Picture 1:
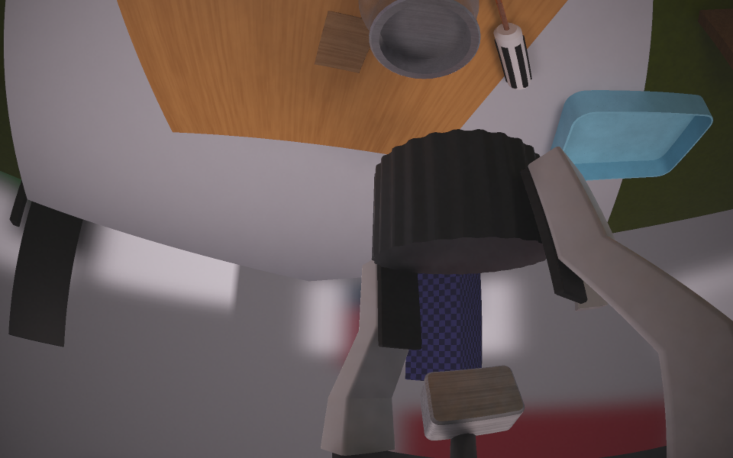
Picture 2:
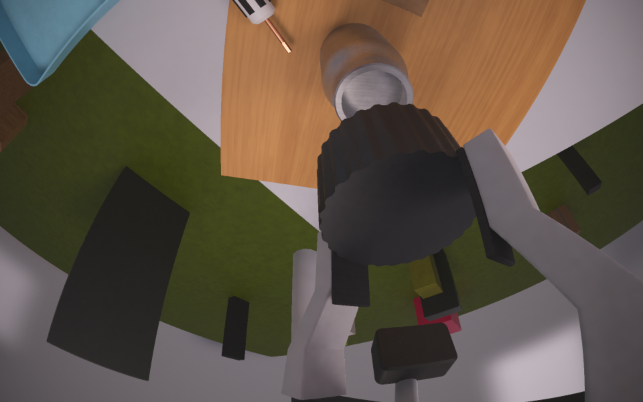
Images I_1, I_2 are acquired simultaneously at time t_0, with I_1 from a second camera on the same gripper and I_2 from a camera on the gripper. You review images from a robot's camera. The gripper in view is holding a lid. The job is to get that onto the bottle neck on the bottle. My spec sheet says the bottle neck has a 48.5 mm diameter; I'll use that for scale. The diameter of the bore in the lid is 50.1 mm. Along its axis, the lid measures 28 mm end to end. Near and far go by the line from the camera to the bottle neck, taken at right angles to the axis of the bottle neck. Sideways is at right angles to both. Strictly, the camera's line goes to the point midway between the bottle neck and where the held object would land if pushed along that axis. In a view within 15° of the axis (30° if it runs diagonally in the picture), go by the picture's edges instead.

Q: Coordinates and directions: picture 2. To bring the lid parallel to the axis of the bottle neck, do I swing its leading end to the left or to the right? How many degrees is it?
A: right, 1°

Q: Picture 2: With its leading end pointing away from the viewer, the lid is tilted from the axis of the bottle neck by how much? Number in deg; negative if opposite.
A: 1
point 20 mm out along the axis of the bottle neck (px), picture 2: [381, 118]
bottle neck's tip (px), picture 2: [374, 101]
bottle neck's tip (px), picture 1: [425, 42]
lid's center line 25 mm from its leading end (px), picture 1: [463, 251]
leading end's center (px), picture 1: [458, 176]
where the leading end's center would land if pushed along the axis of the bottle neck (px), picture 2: [363, 95]
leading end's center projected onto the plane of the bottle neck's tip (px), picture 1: [440, 50]
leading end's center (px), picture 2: [387, 166]
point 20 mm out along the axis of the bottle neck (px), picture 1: [429, 72]

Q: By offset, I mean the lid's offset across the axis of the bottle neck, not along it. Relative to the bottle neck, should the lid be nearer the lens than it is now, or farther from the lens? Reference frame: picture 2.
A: Farther
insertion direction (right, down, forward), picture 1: [0.03, -0.95, 0.31]

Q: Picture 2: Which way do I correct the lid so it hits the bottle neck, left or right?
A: right

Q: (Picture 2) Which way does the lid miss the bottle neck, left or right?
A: left
